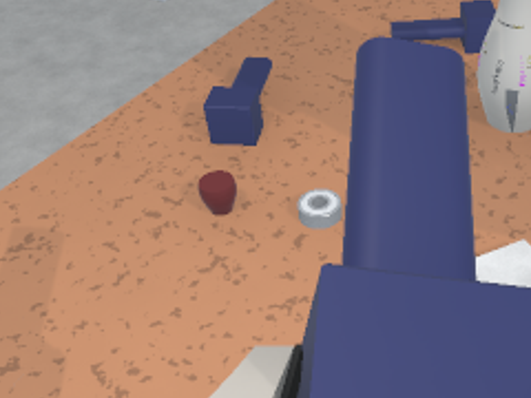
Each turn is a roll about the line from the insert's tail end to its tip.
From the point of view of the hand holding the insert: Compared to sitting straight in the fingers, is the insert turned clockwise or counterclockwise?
clockwise
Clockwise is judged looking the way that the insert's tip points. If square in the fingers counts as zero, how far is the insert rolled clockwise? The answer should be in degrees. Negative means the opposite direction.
13
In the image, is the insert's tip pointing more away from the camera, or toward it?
away
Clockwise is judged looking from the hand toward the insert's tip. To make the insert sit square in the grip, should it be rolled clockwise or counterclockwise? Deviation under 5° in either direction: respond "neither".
counterclockwise
